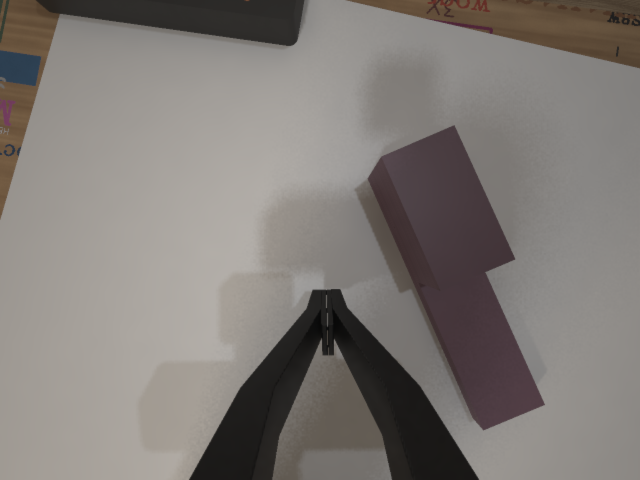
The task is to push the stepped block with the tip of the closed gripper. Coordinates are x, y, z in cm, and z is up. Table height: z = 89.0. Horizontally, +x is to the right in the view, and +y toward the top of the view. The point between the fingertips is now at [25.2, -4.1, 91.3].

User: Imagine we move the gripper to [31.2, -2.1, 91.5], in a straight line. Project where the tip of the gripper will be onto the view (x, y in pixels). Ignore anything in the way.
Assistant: [434, 267]

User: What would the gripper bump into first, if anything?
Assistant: The stepped block

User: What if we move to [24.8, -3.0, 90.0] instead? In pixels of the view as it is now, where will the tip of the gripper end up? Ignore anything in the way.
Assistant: [319, 280]

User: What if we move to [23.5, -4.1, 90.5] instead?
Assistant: [297, 298]

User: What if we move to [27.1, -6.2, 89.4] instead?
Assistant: [355, 328]

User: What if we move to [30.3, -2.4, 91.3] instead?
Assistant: [416, 272]
